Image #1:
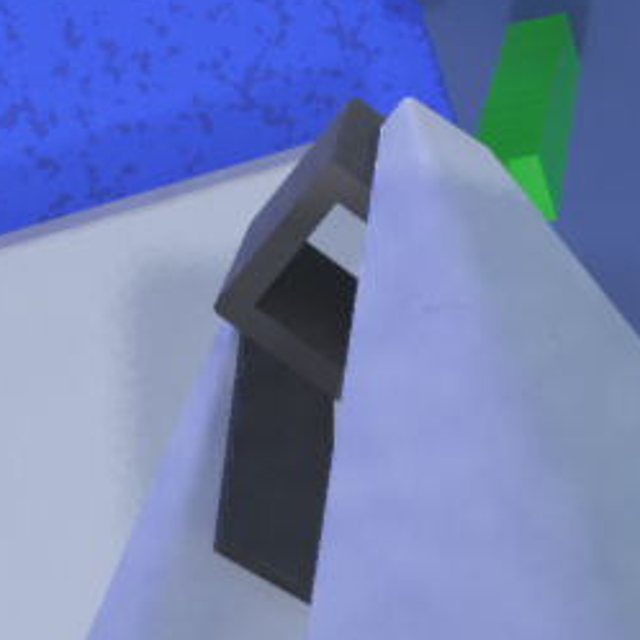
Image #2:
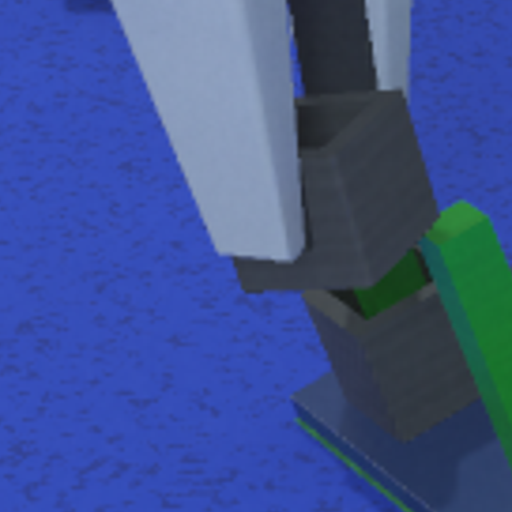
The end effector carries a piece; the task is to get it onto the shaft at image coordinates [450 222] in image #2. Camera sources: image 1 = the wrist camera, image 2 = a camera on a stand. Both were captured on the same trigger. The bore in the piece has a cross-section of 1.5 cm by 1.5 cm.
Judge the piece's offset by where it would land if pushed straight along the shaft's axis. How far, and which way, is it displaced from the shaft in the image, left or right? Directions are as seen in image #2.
16 mm left
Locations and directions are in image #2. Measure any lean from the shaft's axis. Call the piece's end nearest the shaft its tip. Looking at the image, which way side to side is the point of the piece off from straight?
Left
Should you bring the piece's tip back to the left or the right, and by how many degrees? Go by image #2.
The right, 5°
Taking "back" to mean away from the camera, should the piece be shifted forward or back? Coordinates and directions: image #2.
back
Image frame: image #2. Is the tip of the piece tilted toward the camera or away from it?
toward
